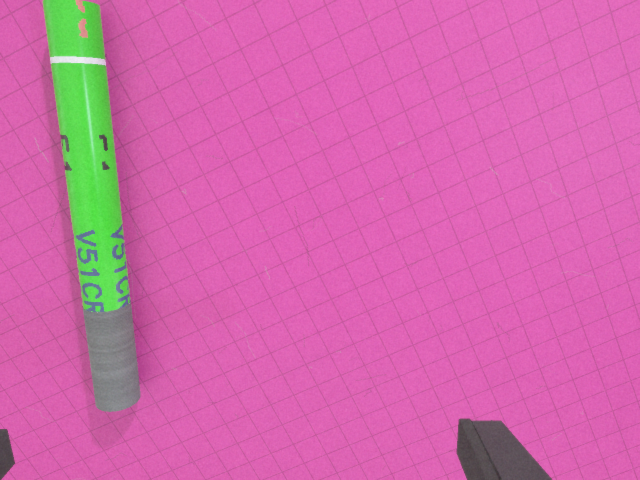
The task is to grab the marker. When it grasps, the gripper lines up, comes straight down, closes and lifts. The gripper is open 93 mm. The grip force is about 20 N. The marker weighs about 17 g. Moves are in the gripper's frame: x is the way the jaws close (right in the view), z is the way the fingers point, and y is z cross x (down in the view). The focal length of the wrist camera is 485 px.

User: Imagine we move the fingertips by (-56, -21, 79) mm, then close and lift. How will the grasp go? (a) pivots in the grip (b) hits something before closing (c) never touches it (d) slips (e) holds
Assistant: e

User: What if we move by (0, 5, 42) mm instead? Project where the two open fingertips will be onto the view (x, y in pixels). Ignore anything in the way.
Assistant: (101, 362) and (417, 355)

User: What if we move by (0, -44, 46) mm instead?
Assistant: (82, 197) and (419, 189)

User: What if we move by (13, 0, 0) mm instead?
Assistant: (73, 443) and (518, 434)
